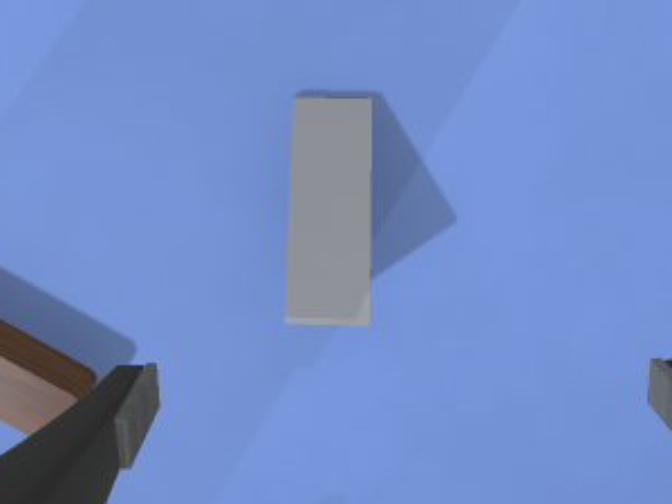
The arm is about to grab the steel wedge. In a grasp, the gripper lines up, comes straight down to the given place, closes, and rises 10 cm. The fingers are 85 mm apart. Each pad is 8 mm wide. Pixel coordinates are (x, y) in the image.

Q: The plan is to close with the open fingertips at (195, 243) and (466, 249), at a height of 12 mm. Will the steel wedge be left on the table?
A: No
